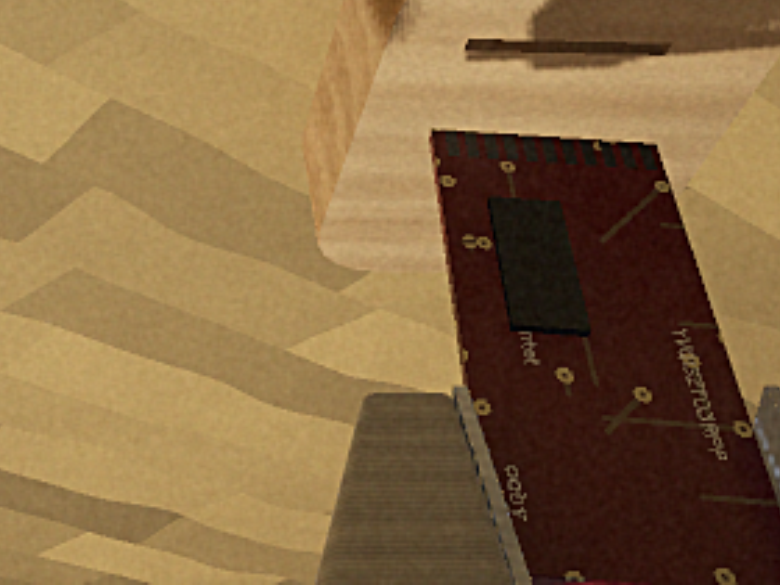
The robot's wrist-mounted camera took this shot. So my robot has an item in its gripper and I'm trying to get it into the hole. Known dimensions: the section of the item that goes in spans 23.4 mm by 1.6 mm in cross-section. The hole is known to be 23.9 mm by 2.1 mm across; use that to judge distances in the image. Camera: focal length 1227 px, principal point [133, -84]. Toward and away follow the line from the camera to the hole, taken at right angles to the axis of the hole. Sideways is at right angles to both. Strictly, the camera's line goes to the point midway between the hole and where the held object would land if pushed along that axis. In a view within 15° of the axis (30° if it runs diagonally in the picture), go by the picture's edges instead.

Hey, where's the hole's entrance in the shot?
[568, 47]
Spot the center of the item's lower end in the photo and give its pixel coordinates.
[541, 139]
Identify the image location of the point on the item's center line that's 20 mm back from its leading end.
[578, 297]
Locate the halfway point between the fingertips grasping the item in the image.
[605, 428]
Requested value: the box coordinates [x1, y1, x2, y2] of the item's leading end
[428, 127, 655, 152]
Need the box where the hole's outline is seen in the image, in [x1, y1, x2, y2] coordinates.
[463, 38, 672, 55]
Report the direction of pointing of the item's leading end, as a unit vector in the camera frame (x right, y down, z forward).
[0.09, -0.59, 0.80]
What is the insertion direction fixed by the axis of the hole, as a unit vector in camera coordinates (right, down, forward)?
[-0.04, -0.70, 0.71]
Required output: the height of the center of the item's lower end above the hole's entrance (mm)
12.4
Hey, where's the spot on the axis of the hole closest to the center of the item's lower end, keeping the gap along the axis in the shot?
[602, 137]
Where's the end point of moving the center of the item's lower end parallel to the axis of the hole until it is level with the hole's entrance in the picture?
[511, 48]
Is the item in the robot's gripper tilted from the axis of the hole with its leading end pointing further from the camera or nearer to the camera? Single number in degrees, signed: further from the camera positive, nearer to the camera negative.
+10.9
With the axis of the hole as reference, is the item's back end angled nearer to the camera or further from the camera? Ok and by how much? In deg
10.9° nearer
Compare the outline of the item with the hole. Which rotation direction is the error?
Counterclockwise
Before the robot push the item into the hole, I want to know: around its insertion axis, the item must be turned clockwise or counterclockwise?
Clockwise
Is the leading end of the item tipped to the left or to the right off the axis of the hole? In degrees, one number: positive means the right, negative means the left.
+3.3
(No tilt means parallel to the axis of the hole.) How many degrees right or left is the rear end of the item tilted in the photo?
3.3° left.
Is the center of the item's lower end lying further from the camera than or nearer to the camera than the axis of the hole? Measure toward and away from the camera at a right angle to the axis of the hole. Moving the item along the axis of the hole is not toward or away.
Nearer
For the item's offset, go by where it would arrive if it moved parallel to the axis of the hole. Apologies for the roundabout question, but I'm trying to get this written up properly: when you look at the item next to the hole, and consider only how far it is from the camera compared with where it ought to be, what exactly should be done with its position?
Move it farther from the camera
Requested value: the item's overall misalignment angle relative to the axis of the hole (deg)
11.4
